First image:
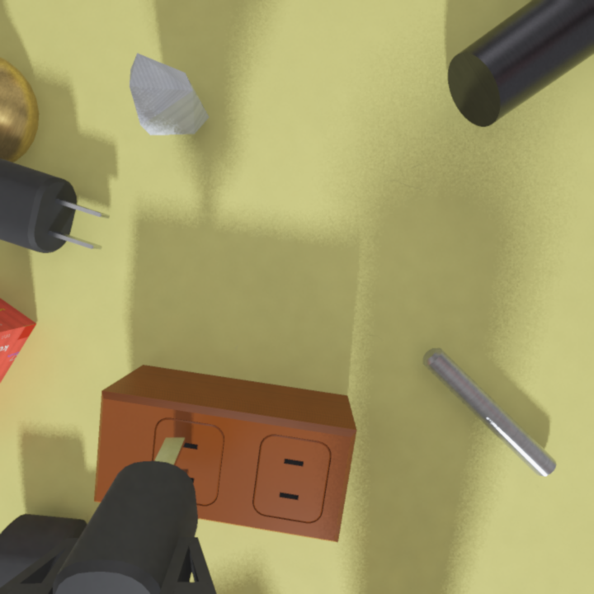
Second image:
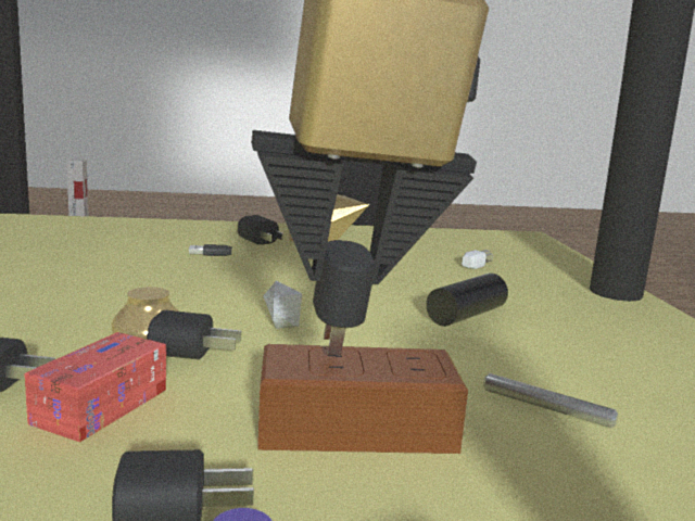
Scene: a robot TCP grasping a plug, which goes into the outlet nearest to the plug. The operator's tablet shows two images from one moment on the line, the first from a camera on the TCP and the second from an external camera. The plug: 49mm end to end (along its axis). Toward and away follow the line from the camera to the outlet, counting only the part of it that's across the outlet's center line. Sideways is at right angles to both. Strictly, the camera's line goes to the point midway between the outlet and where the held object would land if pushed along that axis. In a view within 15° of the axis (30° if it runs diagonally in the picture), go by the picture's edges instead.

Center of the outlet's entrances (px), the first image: [186, 462]
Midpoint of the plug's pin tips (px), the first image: [177, 454]
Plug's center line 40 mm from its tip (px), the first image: [126, 577]
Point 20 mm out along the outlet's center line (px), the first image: [163, 500]
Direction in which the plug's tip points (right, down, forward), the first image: [-0.01, -0.30, 0.96]
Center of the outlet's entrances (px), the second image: [335, 361]
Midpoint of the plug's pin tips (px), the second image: [331, 346]
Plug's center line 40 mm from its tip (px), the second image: [345, 270]
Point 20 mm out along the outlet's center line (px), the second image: [338, 320]
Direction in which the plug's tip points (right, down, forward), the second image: [-0.16, 0.89, 0.42]
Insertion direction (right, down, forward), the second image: [-0.07, 0.96, 0.26]
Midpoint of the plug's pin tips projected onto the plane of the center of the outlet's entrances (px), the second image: [331, 356]
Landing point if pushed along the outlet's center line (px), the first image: [183, 447]
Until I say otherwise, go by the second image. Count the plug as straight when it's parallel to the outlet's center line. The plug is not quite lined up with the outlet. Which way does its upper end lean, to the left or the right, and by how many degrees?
To the right, 6°
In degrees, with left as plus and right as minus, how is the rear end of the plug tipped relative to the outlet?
-6°
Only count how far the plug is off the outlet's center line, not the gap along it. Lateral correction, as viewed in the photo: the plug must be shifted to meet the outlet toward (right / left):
Right
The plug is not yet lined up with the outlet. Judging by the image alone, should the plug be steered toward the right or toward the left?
Toward the right
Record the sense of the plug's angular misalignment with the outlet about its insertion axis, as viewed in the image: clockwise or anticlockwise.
anticlockwise
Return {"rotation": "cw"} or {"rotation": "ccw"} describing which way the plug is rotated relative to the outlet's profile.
{"rotation": "ccw"}
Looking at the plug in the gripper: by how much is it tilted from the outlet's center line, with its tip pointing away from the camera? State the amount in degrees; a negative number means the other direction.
9
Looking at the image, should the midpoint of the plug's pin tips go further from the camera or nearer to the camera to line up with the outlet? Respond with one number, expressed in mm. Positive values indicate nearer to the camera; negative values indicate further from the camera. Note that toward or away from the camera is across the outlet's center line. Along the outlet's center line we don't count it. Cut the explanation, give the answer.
5.4
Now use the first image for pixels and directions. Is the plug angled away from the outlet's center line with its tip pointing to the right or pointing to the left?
Left
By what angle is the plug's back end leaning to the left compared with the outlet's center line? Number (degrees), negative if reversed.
-9
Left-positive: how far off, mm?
3.9 mm
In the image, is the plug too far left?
Yes
